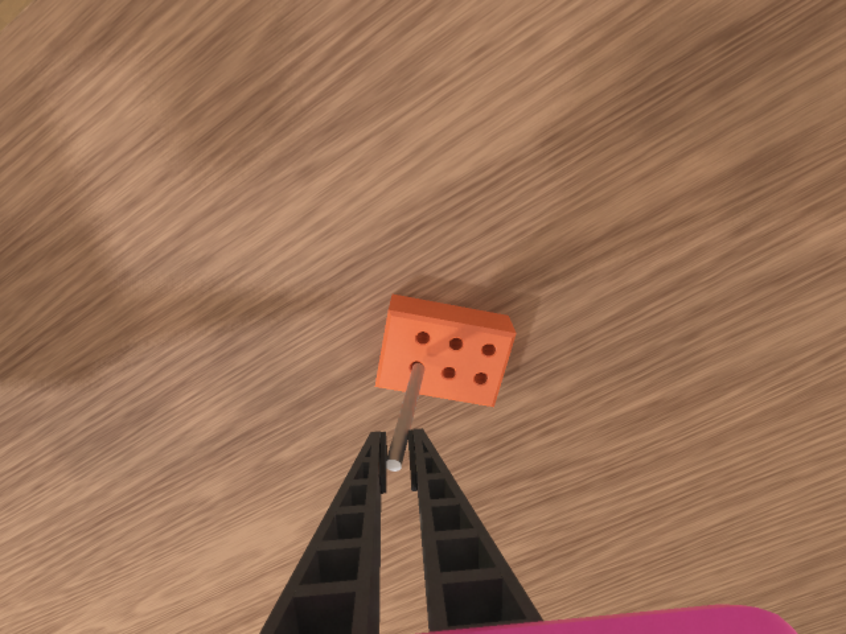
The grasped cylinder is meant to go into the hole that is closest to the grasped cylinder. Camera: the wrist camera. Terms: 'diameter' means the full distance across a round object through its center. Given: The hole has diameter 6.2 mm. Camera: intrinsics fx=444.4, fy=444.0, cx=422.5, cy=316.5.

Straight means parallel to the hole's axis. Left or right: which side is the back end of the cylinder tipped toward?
Left

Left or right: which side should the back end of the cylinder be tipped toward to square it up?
Right

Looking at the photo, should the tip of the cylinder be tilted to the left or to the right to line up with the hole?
To the left.

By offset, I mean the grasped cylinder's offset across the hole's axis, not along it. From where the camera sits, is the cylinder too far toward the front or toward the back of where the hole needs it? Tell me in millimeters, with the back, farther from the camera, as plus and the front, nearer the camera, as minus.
-4.7 mm

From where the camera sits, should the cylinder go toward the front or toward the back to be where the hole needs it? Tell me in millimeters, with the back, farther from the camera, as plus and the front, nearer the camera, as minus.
+4.7 mm

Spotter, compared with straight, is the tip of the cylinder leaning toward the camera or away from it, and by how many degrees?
Toward the camera, 7°

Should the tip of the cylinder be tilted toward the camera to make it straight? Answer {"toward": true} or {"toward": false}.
{"toward": false}

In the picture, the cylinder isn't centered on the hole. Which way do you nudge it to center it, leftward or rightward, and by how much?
Leftward, 0.9 mm

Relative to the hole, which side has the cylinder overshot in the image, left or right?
Right
